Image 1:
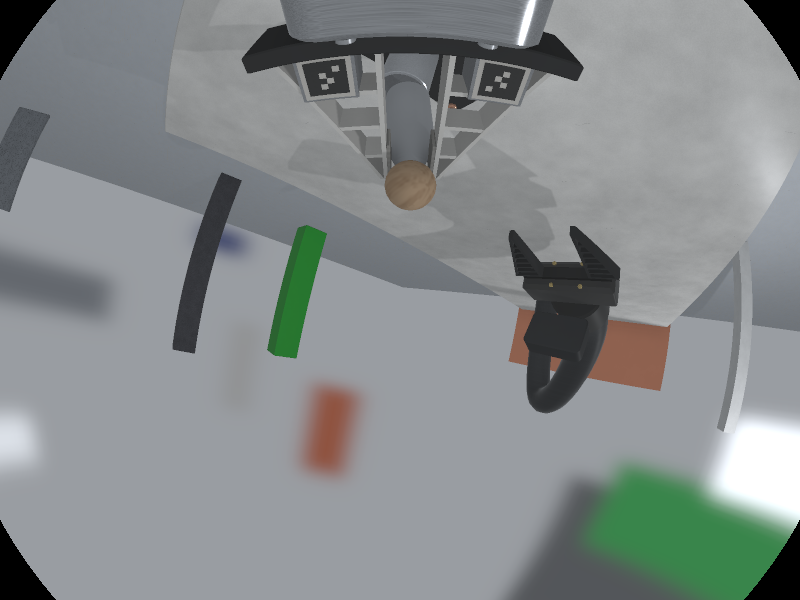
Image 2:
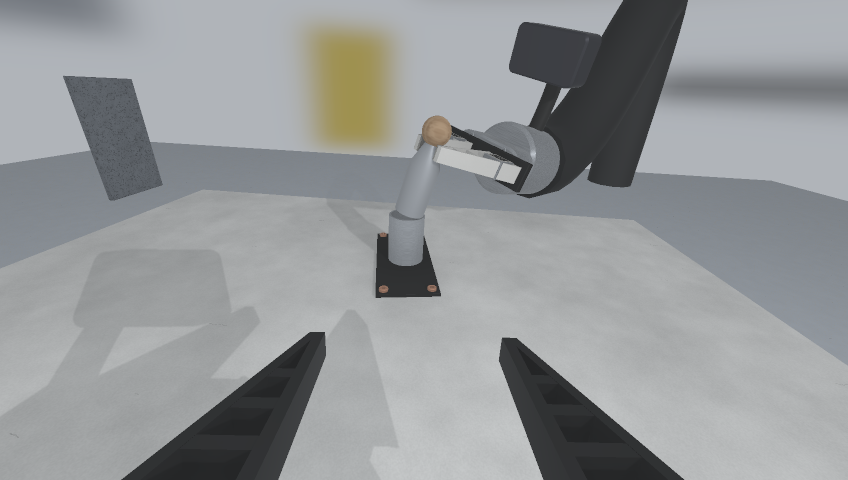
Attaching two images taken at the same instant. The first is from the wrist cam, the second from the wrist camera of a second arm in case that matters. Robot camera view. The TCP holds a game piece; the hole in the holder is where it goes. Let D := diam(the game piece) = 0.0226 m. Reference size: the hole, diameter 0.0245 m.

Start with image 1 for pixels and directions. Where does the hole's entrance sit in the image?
(401, 90)

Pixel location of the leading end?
(407, 98)

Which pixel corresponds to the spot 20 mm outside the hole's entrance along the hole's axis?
(392, 116)

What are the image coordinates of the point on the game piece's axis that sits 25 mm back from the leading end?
(408, 126)

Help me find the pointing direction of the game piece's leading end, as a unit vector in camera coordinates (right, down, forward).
[0.00, -0.97, 0.26]

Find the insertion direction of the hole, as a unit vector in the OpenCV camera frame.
[0.22, -0.97, 0.09]

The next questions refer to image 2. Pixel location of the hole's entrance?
(406, 214)

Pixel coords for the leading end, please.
(409, 211)

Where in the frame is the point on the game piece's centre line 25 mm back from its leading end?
(419, 181)

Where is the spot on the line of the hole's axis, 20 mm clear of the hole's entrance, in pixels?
(407, 189)

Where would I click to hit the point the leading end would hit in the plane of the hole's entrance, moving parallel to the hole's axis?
(409, 216)

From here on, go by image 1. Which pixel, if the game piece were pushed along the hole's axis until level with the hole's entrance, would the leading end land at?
(409, 93)

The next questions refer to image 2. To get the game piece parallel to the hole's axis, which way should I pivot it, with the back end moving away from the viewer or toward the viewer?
away

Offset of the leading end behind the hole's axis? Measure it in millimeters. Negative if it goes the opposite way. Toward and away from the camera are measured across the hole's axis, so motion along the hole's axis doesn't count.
-4.2

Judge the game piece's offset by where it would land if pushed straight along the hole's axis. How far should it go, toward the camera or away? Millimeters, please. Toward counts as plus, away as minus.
-4.2 mm

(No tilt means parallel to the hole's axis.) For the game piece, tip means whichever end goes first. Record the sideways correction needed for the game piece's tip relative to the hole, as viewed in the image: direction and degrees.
Right, 16°

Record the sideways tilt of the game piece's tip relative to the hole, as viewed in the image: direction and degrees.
Left, 16°

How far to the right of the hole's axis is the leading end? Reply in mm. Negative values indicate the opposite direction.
1.7

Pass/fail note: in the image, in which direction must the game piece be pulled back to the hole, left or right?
Left
